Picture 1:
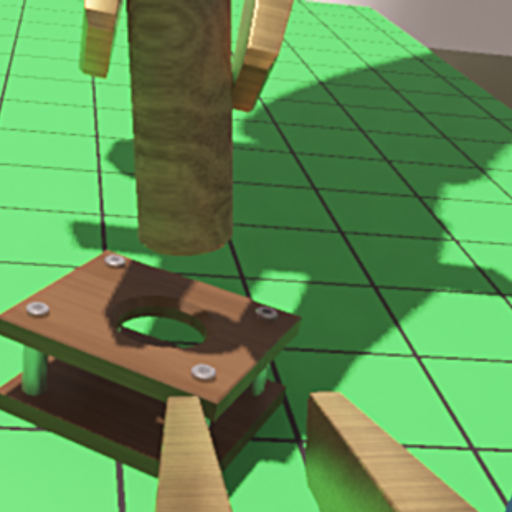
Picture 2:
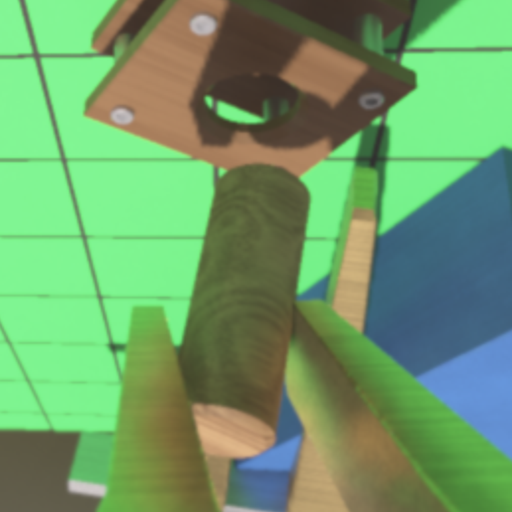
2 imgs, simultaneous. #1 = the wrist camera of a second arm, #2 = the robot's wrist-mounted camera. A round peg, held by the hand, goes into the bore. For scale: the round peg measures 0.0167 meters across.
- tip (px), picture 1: [185, 241]
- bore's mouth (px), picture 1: [163, 320]
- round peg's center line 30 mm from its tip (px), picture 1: [180, 63]
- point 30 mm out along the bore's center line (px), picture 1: [183, 165]
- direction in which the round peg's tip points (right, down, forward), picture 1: [0.05, 0.87, 0.49]
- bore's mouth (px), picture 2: [252, 110]
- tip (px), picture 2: [263, 190]
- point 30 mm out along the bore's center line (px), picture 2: [251, 256]
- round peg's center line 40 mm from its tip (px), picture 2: [225, 397]
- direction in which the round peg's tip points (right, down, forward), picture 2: [0.22, -0.84, 0.49]
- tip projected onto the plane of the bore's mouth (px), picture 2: [263, 113]
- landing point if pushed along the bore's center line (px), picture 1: [174, 323]
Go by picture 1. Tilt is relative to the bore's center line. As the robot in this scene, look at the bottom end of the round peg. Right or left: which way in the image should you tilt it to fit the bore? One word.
left
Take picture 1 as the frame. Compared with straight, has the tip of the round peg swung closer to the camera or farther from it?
closer
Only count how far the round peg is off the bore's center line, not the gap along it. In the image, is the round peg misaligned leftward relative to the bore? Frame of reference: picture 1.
No
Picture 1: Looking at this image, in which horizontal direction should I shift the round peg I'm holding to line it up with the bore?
To the left.
